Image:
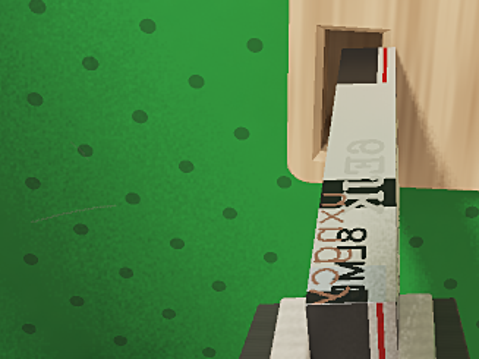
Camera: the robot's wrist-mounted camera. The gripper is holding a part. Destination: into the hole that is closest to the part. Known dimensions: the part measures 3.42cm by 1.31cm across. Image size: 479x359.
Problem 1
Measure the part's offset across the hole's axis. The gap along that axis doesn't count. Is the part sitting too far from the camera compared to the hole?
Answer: Yes
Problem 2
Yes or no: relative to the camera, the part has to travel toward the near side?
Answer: Yes
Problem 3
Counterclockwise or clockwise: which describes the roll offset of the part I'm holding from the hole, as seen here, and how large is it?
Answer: Counterclockwise, 5.4°.
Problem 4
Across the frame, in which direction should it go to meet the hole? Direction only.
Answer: left
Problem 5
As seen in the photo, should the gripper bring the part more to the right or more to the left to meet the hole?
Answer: It should bring it more to the left.
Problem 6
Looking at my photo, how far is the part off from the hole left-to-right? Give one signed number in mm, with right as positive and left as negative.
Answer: +5 mm
